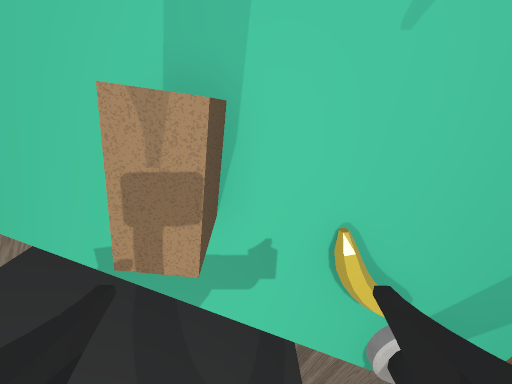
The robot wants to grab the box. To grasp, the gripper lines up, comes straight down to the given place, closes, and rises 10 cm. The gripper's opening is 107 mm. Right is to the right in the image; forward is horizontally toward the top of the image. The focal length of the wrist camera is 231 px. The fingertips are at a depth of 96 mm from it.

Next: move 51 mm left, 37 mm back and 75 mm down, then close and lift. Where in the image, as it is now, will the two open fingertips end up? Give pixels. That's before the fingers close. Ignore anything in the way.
[110, 255] and [251, 256]

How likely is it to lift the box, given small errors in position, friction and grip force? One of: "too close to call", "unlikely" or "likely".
unlikely
